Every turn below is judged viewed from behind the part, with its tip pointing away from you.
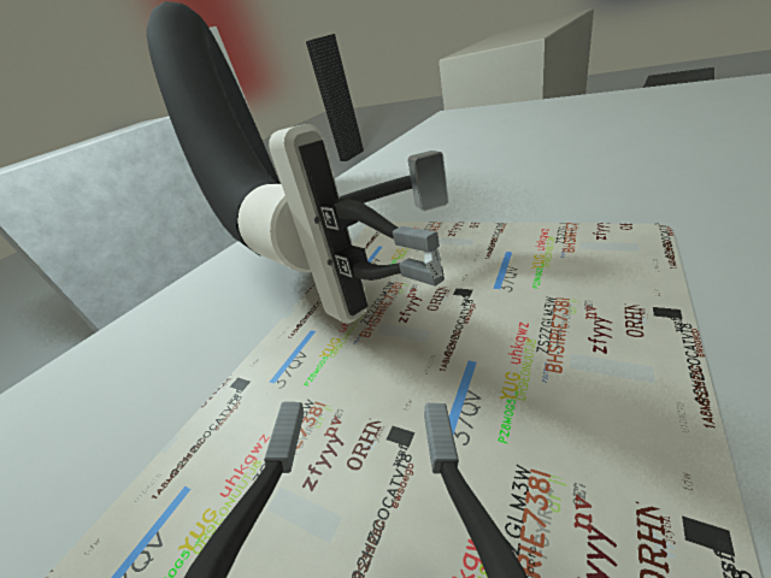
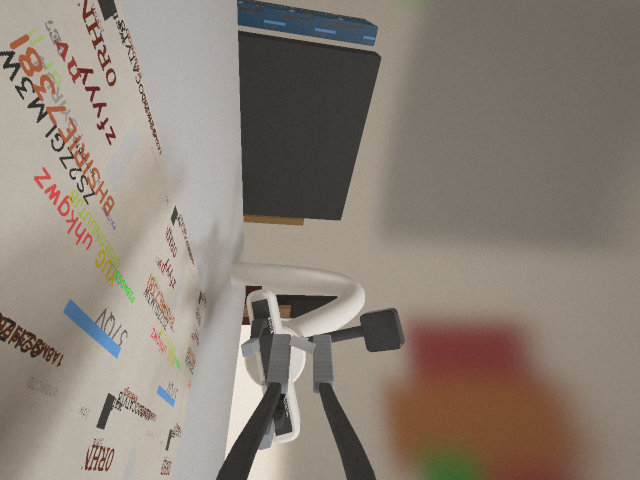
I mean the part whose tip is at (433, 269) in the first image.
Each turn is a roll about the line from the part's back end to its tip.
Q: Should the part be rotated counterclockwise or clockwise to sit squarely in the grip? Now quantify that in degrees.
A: Counterclockwise, 21°
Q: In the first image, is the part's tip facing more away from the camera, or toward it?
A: Toward
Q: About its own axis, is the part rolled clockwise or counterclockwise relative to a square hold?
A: Clockwise
